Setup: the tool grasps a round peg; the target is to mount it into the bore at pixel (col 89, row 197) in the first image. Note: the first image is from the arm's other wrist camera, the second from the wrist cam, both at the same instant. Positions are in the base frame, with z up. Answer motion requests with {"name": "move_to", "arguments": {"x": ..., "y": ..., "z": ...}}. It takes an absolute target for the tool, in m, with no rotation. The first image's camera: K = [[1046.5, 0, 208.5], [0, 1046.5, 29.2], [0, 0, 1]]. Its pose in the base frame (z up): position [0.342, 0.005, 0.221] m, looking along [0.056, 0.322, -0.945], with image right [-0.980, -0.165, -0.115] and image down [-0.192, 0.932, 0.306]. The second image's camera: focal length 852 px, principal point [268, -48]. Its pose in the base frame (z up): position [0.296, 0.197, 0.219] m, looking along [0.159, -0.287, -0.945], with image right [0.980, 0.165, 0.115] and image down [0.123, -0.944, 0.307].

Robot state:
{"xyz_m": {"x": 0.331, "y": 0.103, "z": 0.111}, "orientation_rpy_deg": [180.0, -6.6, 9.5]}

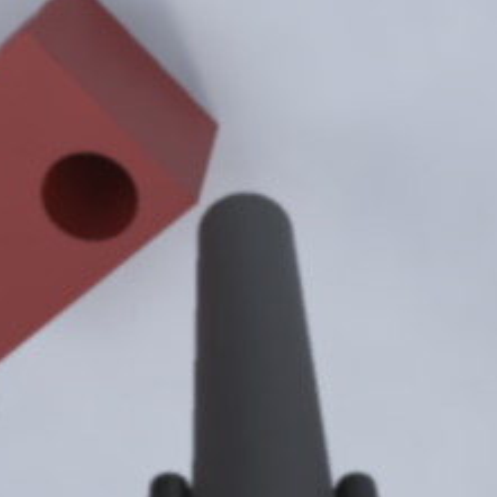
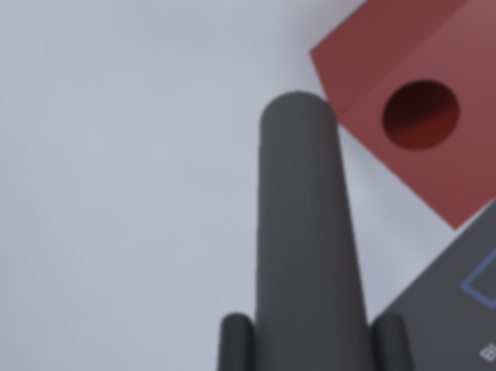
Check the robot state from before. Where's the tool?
{"x": 0.331, "y": 0.103, "z": 0.111}

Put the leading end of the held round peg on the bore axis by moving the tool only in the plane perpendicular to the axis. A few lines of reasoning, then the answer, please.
Now at {"x": 0.331, "y": 0.103, "z": 0.111}
Move by {"x": 0.031, "y": 0.002, "z": 0.000}
x: 0.331 + 0.031 = 0.362
y: 0.103 + 0.002 = 0.105
z: 0.111 + 0.000 = 0.111
Answer: {"name": "move_to", "arguments": {"x": 0.362, "y": 0.105, "z": 0.111}}
